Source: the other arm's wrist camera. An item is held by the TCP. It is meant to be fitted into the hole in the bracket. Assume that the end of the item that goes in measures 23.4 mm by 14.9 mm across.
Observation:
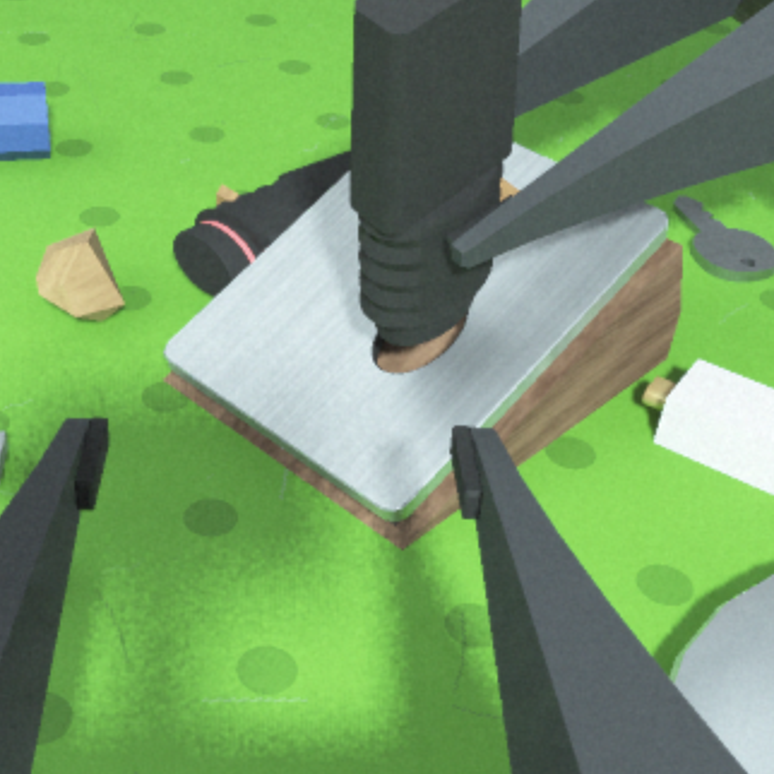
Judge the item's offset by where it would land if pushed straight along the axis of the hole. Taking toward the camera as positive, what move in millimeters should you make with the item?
-2.5 mm
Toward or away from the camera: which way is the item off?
Toward the camera
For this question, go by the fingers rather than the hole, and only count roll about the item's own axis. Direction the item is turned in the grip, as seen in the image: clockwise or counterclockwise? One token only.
counterclockwise
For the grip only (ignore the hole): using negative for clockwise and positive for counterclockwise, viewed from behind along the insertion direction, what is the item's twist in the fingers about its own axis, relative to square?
4°
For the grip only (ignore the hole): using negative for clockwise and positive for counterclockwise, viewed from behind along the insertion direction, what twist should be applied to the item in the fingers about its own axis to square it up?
-4°
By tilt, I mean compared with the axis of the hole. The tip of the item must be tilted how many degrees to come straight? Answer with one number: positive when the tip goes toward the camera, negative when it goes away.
+2°
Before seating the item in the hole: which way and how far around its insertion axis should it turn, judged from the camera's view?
counterclockwise 6°
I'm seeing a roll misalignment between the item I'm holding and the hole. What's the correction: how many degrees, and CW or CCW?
6° CCW
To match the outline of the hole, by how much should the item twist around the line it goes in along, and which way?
Anticlockwise, 6°.
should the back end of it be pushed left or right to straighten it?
left
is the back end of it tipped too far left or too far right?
right
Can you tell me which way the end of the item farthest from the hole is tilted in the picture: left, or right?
Right
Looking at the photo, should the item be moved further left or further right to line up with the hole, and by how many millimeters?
Further left, 2.0 mm
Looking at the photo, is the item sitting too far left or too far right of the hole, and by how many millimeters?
Too far right, 2.0 mm
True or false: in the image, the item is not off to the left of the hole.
True
